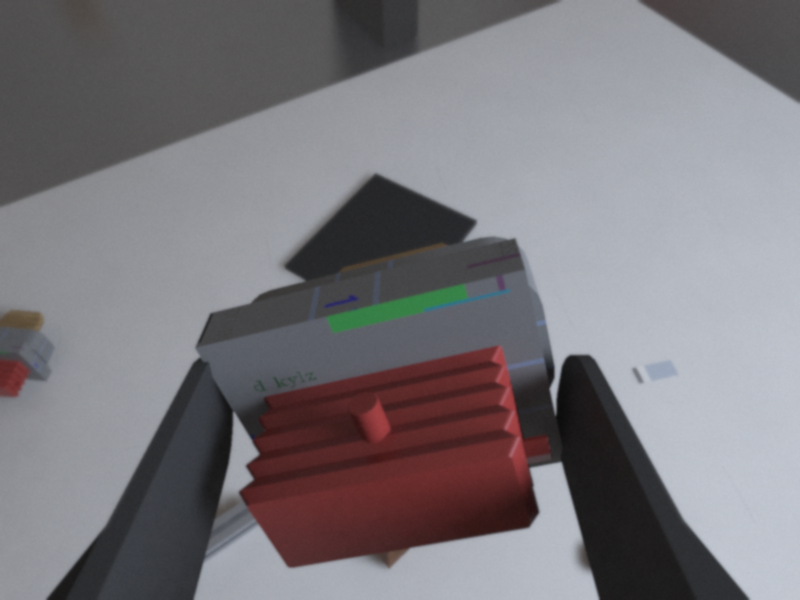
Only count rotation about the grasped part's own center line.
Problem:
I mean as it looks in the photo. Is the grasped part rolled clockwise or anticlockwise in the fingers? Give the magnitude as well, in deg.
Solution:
16° anticlockwise

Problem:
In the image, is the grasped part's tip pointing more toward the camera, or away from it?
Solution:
Away

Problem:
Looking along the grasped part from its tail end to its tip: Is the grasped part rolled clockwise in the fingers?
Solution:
No

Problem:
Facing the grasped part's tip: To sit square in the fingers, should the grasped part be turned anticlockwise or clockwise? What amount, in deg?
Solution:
16° anticlockwise
